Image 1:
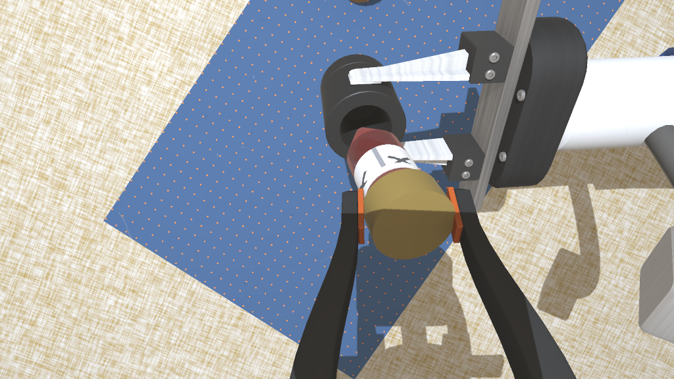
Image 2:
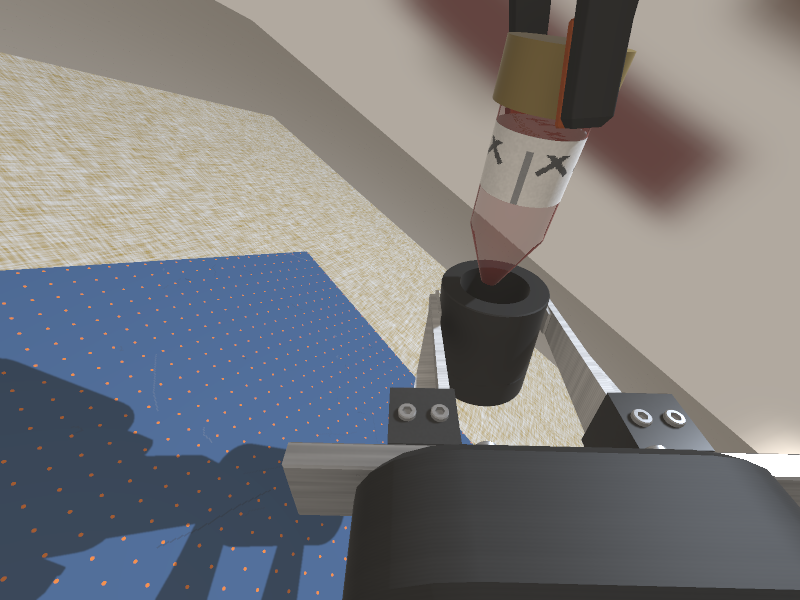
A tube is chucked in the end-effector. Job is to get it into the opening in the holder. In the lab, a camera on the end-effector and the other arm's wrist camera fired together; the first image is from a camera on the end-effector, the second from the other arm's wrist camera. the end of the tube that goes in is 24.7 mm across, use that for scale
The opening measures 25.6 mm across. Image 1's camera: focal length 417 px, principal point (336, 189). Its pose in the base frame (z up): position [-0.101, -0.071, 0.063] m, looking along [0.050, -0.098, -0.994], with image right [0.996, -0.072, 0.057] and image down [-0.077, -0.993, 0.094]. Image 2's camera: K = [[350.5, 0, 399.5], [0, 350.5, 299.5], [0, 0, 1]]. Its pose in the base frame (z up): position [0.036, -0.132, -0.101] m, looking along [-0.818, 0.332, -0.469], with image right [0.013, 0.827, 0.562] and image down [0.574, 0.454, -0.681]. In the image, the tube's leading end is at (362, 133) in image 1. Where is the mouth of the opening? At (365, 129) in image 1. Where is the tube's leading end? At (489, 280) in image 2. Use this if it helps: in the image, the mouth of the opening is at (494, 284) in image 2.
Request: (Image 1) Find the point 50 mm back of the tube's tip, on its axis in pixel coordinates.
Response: (393, 189)

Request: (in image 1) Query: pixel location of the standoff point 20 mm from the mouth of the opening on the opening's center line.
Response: (371, 152)

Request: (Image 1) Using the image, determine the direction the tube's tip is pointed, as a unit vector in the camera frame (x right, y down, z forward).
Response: [-0.20, -0.55, 0.81]

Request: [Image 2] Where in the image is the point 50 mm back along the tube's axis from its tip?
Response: (535, 141)

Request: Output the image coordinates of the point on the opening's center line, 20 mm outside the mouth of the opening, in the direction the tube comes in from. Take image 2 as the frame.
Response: (504, 234)

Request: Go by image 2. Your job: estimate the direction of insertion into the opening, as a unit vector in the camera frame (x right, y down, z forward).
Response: [-0.02, 0.82, 0.57]

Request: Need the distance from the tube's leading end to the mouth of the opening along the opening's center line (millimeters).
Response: 1 mm

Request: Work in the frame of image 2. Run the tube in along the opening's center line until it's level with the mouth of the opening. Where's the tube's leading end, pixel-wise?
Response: (488, 281)

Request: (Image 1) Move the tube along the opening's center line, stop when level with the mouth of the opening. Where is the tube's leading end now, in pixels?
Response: (361, 132)

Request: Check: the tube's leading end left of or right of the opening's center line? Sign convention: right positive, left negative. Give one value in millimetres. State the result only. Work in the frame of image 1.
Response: -2

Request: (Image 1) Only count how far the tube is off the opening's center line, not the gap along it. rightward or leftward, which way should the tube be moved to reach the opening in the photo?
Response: rightward

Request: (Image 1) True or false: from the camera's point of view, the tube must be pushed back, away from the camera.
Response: False

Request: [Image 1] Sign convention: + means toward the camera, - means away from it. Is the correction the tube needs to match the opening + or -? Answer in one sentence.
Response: The correction is +.

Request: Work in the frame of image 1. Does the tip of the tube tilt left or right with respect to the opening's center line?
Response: left

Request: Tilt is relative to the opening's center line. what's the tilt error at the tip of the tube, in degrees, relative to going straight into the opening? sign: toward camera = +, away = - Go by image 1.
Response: -3°

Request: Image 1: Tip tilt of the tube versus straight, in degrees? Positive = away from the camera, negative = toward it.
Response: +3°
